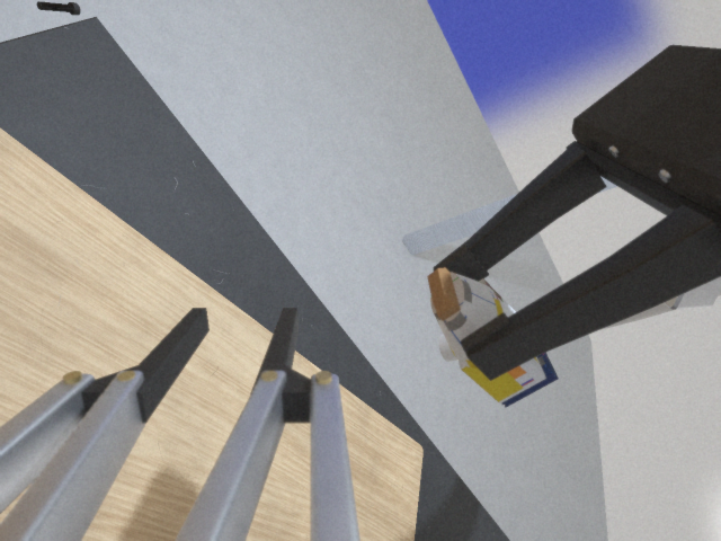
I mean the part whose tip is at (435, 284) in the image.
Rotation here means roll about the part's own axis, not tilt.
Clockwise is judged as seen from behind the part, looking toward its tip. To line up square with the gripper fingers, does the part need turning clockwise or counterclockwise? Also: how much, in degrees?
Clockwise, 5°
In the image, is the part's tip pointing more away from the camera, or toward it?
Toward
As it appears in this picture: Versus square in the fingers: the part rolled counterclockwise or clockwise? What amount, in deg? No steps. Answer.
Clockwise, 5°
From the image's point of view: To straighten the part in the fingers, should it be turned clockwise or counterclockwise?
Counterclockwise
